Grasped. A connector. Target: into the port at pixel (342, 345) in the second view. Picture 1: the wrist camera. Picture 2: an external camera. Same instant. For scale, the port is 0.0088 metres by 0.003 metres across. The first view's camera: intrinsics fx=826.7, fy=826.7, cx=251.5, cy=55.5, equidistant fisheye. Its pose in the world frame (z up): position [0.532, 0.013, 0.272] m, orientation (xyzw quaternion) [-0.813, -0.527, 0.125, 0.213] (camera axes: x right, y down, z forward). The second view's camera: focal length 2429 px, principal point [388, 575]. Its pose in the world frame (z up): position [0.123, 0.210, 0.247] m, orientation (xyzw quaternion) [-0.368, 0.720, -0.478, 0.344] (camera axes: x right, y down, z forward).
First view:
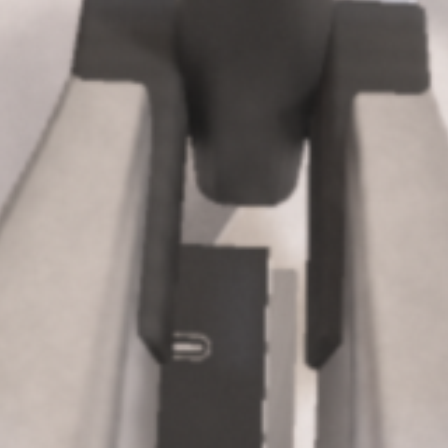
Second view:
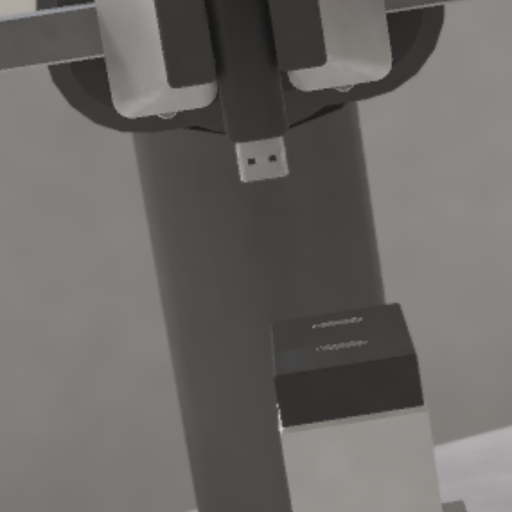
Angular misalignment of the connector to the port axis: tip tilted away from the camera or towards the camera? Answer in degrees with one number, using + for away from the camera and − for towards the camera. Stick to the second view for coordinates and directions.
0
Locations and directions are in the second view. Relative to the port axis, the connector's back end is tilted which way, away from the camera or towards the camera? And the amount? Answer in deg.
0 deg
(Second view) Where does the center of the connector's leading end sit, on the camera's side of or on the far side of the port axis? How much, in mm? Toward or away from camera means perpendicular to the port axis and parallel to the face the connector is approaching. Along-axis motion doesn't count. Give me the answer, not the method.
12.2 mm to the camera's side
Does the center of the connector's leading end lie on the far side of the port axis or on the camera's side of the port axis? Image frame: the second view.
Camera's side
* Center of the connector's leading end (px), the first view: [245, 197]
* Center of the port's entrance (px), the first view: [178, 346]
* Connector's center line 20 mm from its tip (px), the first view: [248, 124]
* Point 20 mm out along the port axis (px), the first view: [167, 322]
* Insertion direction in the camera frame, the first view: [-0.02, 0.48, 0.88]
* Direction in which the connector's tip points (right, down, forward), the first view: [-0.02, 0.48, 0.88]
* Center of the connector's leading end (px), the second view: [265, 178]
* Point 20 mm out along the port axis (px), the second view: [325, 238]
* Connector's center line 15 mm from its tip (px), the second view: [251, 91]
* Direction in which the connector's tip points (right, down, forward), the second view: [0.14, 0.94, 0.31]
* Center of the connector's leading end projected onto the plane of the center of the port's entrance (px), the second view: [295, 368]
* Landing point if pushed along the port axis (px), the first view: [242, 269]
